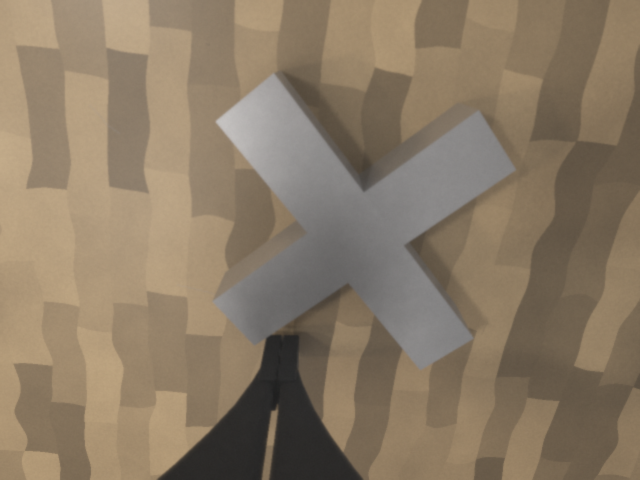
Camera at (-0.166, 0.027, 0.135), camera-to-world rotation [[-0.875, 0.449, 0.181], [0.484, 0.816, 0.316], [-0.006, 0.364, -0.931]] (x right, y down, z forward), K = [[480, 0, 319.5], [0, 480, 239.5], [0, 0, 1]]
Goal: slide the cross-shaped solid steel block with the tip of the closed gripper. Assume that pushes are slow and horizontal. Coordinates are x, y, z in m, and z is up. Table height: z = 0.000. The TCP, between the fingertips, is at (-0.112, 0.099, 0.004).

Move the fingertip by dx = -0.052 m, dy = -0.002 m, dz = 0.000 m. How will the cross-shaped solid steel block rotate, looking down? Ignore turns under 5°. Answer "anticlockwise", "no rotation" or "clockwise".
anticlockwise

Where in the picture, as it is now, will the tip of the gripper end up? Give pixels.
(428, 272)

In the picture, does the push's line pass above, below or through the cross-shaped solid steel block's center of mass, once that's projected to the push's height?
Below it

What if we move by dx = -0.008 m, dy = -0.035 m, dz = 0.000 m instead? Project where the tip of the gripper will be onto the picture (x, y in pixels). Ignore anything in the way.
(246, 249)

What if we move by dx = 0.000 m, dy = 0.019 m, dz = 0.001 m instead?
(311, 393)
